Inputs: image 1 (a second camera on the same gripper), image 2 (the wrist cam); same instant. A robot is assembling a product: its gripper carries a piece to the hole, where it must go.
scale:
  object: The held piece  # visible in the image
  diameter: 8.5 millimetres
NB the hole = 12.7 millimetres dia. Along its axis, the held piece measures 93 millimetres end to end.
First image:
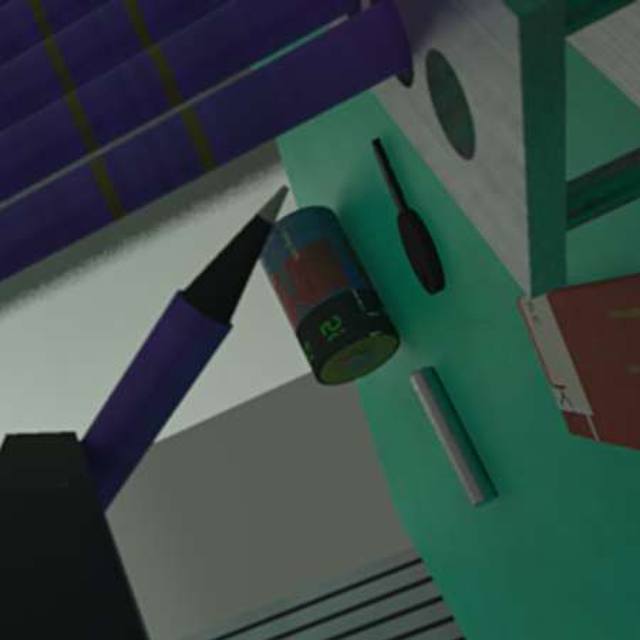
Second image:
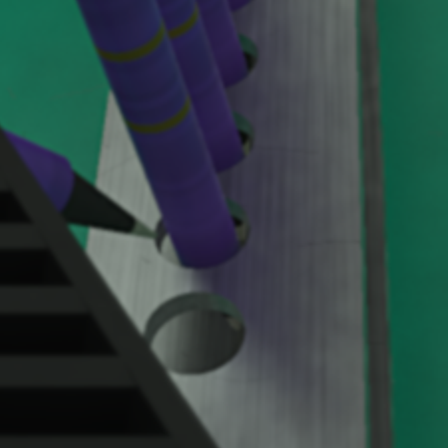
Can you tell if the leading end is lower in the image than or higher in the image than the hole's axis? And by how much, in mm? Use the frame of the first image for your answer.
0.2 mm higher
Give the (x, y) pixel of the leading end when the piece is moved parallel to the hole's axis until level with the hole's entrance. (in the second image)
(191, 327)
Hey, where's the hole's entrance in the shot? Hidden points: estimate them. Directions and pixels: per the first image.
(449, 105)
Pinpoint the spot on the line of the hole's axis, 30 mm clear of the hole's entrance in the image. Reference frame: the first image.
(200, 233)
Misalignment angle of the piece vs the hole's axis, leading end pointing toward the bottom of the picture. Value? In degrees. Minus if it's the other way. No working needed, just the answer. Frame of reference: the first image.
-32
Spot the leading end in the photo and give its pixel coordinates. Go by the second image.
(154, 235)
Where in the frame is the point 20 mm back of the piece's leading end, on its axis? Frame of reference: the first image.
(190, 330)
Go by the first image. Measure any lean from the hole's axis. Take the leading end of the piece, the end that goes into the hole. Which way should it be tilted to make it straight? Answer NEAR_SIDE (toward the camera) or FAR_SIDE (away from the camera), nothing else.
FAR_SIDE
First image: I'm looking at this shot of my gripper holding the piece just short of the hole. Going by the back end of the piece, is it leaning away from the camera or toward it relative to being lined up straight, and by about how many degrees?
Away from the camera, 10°
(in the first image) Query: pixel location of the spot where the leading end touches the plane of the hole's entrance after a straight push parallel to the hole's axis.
(447, 104)
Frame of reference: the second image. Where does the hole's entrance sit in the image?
(193, 332)
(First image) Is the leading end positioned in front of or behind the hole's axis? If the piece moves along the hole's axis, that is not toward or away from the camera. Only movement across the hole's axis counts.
Behind
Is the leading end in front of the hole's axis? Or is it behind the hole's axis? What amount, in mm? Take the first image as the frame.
0.8 mm behind
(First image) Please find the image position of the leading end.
(286, 186)
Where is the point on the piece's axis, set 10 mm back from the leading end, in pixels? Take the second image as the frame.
(91, 208)
